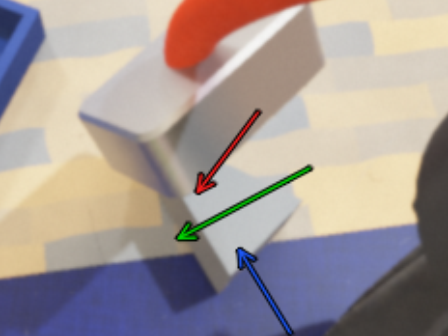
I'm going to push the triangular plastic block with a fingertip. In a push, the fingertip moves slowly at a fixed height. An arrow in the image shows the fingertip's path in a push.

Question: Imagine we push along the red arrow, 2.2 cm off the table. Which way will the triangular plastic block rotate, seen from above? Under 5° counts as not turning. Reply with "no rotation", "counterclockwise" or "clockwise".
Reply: counterclockwise
